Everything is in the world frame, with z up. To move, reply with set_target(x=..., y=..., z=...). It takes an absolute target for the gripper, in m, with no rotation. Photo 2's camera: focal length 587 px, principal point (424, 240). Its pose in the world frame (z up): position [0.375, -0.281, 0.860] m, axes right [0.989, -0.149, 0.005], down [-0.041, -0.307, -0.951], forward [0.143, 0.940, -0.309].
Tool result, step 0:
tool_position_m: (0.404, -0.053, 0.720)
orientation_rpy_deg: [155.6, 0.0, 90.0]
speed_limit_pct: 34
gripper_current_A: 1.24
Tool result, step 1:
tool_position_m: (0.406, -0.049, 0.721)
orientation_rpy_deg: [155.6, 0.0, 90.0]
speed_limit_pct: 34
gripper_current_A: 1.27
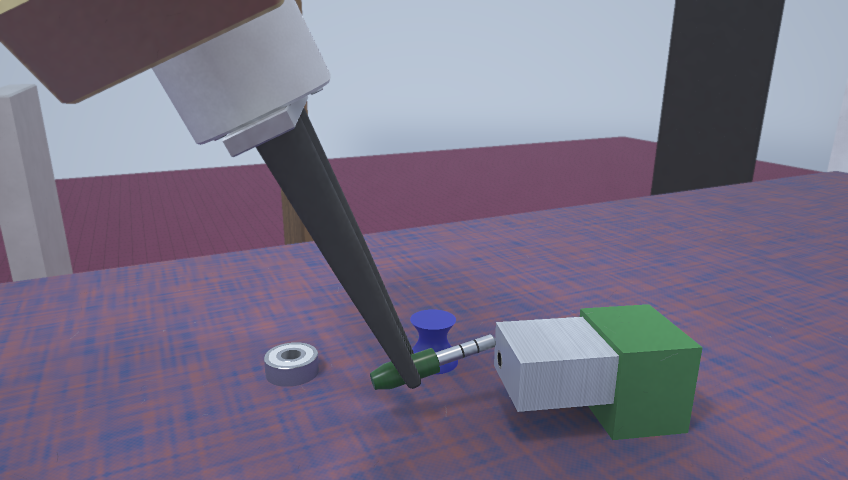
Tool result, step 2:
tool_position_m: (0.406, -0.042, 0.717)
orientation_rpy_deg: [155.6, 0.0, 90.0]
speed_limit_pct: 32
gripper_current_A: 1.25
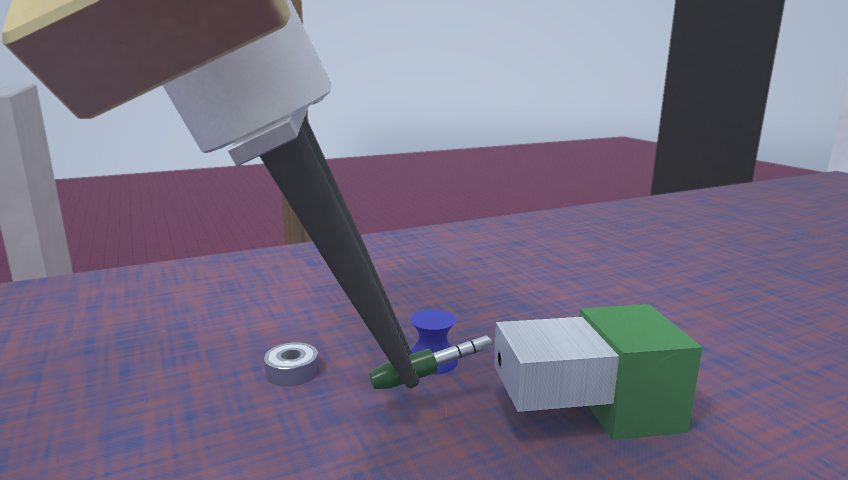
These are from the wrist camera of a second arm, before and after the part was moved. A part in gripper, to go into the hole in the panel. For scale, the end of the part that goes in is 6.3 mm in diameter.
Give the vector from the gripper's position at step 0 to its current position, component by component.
(0.002, 0.011, -0.003)
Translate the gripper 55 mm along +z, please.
set_target(x=0.406, y=-0.042, z=0.772)
